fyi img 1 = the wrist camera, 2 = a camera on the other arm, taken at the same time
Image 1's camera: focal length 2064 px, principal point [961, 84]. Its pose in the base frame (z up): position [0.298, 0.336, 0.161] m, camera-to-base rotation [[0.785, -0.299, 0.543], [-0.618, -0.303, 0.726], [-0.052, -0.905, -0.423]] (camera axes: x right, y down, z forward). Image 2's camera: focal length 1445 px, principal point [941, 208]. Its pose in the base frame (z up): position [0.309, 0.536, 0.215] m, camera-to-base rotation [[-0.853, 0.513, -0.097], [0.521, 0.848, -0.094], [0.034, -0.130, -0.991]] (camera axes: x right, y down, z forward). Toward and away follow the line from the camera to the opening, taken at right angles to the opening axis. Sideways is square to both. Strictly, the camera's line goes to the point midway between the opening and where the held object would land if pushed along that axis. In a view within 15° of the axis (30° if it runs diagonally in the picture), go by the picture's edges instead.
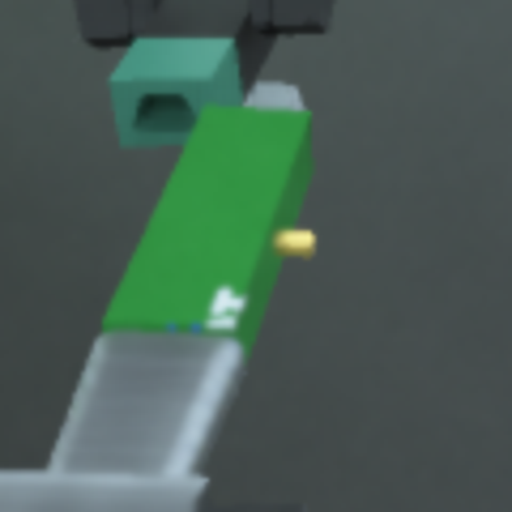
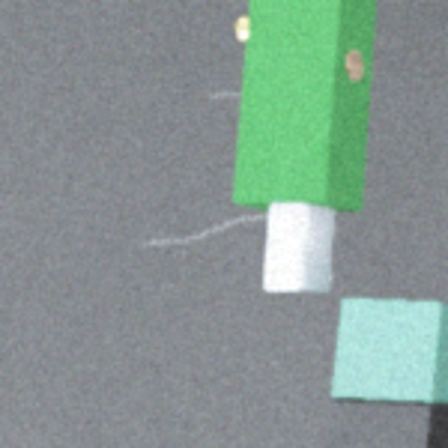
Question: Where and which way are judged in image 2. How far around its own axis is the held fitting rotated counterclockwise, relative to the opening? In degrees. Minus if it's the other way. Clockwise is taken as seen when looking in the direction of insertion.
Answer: -6.0
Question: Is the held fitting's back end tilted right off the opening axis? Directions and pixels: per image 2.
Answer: no
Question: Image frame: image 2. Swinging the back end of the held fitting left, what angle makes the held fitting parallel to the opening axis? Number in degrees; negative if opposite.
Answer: -2.2
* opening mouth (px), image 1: [165, 113]
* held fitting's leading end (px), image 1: [275, 100]
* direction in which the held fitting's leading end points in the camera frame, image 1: [-0.11, -0.44, 0.89]
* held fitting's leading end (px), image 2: [292, 291]
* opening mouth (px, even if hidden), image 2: [407, 303]
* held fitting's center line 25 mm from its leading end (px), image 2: [313, 13]
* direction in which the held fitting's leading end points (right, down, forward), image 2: [-0.01, 0.99, -0.16]
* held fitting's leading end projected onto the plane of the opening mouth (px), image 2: [291, 297]
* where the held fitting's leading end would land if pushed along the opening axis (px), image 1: [276, 97]
